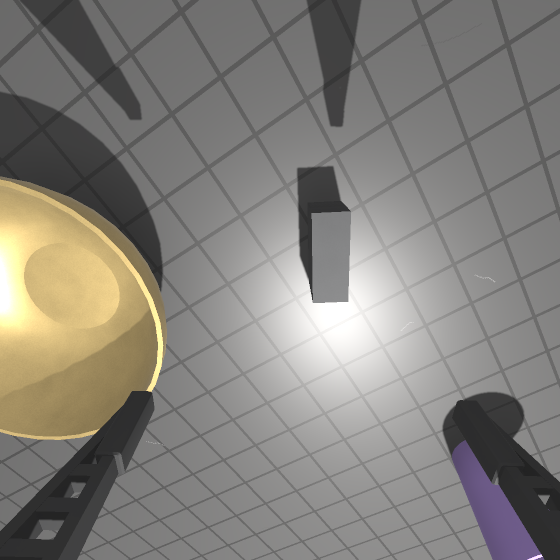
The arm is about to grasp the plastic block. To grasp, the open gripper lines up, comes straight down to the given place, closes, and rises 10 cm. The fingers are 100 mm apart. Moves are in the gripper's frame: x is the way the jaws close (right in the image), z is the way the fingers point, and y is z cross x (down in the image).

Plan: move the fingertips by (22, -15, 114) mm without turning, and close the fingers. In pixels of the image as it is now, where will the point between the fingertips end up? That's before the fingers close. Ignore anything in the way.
(329, 255)

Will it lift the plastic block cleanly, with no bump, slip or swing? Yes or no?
Yes
